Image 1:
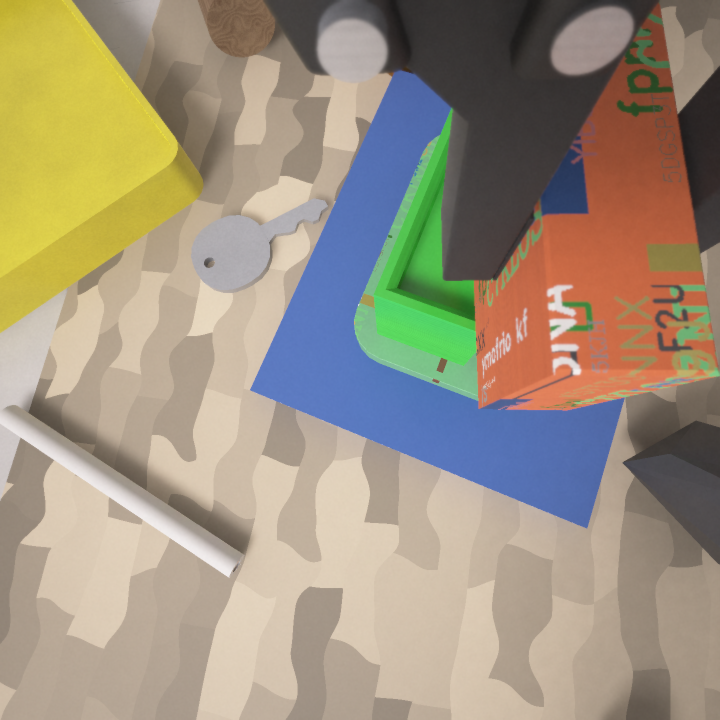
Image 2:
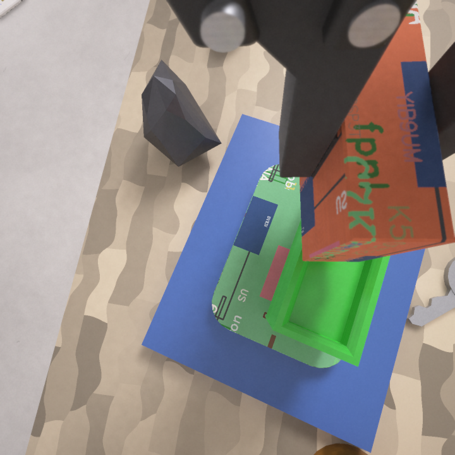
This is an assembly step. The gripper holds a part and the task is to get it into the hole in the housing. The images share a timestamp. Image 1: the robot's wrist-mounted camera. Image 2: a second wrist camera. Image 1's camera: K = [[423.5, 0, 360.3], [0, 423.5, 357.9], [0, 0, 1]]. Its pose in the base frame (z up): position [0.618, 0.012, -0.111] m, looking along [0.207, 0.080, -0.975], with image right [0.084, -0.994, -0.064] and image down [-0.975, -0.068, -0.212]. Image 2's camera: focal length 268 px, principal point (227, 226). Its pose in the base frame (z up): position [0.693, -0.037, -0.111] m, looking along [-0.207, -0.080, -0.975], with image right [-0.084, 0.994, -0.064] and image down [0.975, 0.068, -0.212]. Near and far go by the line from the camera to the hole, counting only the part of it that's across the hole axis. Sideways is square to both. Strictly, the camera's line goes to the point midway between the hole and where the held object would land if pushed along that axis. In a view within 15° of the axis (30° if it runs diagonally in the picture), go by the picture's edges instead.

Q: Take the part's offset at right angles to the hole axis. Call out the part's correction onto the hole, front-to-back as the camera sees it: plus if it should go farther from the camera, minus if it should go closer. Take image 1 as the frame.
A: +19 mm
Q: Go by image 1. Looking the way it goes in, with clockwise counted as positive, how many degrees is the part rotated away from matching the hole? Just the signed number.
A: -21
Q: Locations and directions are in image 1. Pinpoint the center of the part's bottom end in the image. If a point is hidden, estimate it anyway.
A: (514, 281)
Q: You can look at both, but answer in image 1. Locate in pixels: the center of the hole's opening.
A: (478, 191)
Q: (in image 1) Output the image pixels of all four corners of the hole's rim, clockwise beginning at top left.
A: (478, 84), (553, 105), (477, 313), (396, 284)
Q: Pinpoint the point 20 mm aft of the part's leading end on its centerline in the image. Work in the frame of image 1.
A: (548, 236)
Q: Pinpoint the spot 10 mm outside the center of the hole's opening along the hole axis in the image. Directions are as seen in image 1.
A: (488, 163)
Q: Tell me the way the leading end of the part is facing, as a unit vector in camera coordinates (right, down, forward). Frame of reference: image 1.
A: [0.06, 0.21, 0.98]
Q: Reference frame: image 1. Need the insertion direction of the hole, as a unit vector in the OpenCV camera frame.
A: [0.06, 0.21, 0.98]
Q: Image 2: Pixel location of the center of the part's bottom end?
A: (325, 180)
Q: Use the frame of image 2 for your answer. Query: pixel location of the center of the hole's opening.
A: (345, 251)
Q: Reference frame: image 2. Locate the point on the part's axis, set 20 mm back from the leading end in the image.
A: (346, 152)
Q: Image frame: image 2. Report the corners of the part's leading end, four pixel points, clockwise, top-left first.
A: (297, 110), (344, 109), (356, 260), (303, 259)
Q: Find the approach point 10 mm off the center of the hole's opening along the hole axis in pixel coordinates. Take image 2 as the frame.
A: (358, 246)
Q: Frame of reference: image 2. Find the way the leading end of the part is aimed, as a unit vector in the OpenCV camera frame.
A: [0.06, 0.21, 0.98]
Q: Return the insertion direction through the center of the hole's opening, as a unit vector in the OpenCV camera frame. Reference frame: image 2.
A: [0.06, 0.21, 0.98]
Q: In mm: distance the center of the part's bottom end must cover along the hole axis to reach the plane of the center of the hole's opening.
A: 3 mm
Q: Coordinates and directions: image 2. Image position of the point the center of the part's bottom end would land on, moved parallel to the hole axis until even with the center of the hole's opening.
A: (322, 183)
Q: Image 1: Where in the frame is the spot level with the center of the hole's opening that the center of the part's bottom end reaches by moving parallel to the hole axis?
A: (510, 286)
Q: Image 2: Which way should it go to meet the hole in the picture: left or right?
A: Right
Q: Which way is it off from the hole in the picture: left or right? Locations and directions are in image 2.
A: Left
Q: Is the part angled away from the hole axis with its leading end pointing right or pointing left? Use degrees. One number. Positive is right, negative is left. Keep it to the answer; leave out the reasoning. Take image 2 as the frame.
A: 0
